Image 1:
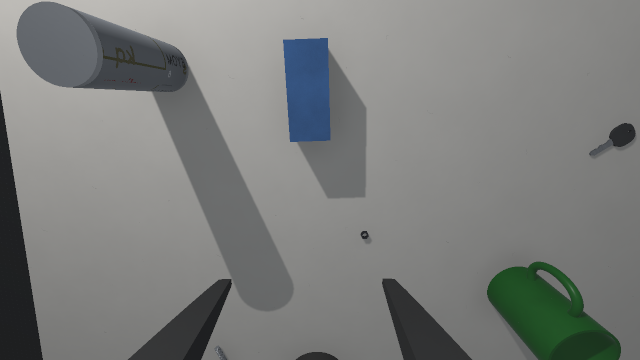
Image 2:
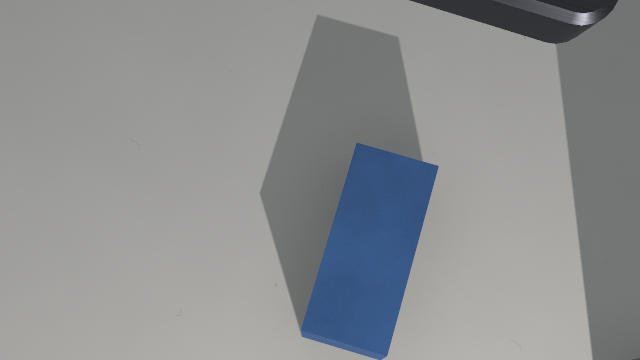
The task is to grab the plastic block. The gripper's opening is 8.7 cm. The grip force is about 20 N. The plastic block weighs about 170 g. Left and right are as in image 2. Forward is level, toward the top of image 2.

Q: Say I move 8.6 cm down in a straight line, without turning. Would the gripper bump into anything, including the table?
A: No.
